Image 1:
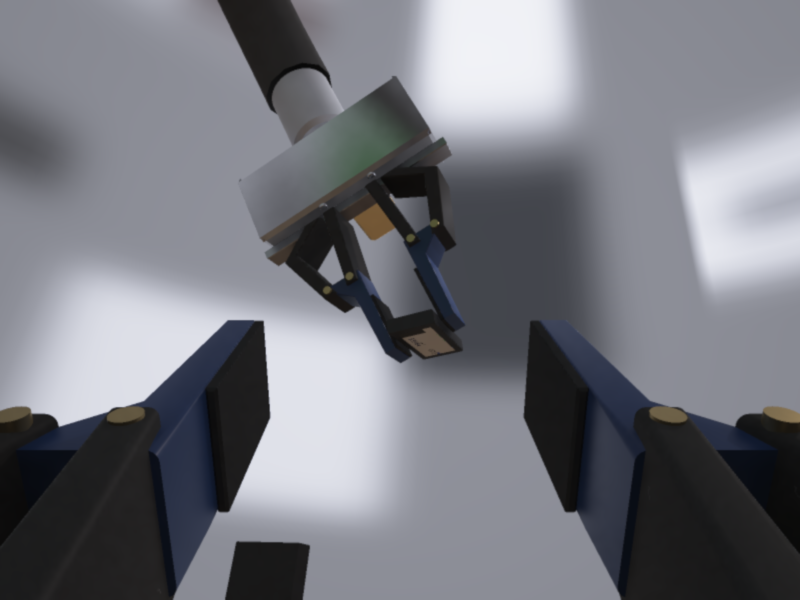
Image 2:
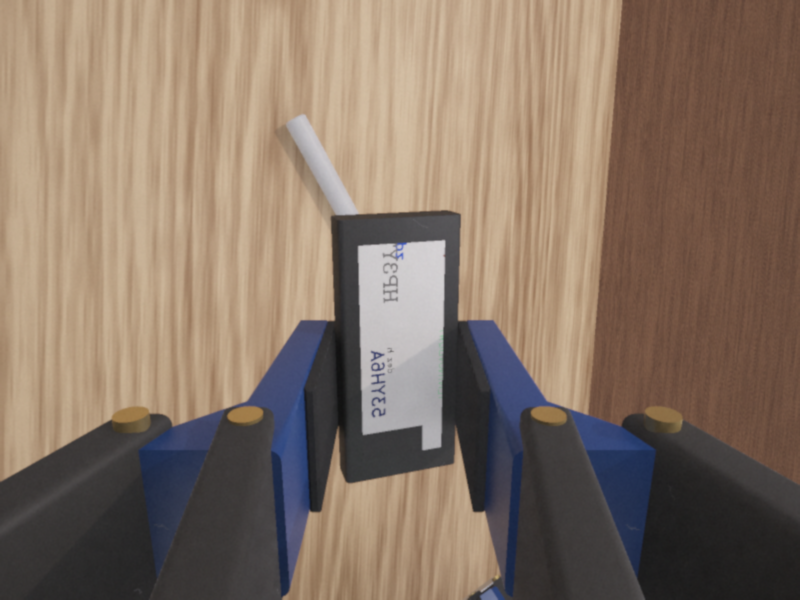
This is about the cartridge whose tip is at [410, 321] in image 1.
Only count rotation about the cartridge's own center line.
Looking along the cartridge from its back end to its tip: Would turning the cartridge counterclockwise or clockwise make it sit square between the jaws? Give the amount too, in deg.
Clockwise, 18°
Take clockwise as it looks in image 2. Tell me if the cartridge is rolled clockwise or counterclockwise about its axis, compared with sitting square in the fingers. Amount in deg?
Counterclockwise, 18°
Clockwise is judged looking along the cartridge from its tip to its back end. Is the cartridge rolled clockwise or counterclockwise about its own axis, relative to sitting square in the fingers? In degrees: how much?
Clockwise, 18°
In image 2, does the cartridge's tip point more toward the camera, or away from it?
Away
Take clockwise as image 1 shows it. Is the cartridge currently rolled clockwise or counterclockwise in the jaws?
Clockwise
